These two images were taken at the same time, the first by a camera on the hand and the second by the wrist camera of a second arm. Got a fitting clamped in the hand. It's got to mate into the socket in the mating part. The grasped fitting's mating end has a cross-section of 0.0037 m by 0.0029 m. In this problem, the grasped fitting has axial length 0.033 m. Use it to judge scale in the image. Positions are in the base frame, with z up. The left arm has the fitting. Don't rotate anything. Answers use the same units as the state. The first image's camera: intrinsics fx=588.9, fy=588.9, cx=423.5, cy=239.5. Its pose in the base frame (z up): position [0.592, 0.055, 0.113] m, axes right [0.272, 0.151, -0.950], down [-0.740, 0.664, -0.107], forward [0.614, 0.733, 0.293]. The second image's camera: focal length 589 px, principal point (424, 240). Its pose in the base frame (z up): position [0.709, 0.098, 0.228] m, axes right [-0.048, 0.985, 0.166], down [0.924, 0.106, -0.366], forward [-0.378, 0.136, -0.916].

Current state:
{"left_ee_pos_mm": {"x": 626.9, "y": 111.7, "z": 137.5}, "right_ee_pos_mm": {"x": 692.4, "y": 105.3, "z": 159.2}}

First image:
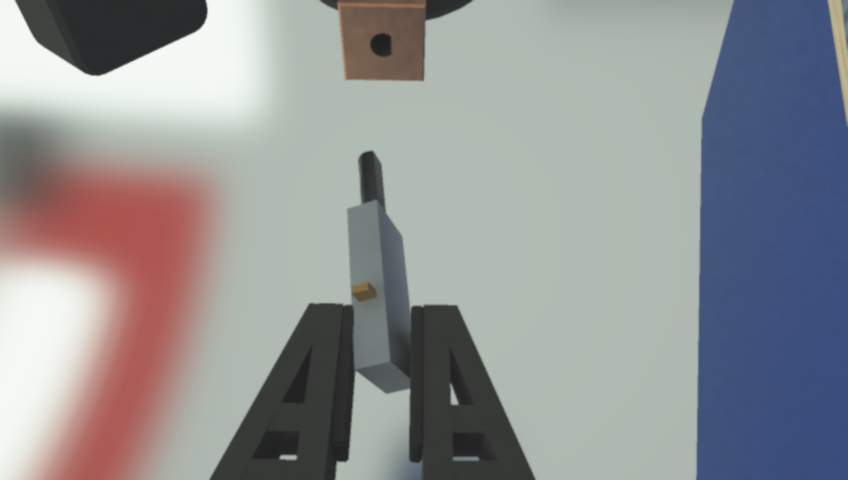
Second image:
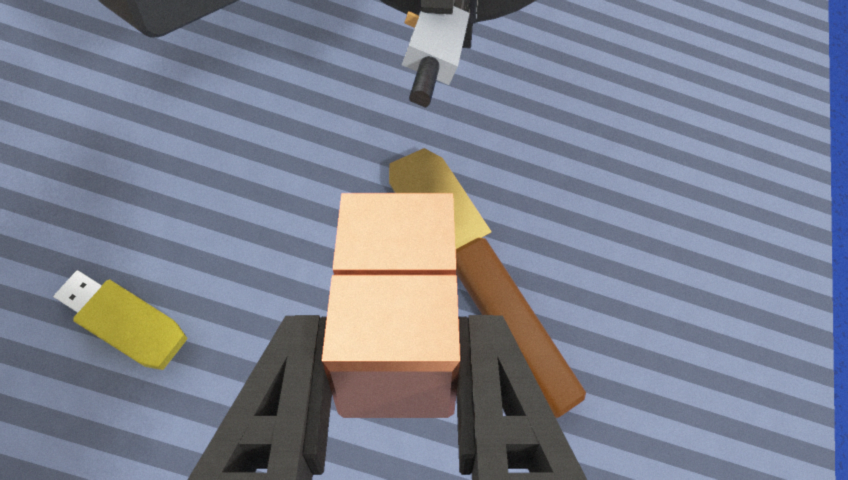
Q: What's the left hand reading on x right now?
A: 626.9

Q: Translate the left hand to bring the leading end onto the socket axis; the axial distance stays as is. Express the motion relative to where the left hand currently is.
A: {"x": 0.3, "y": -2.6, "z": -1.1}
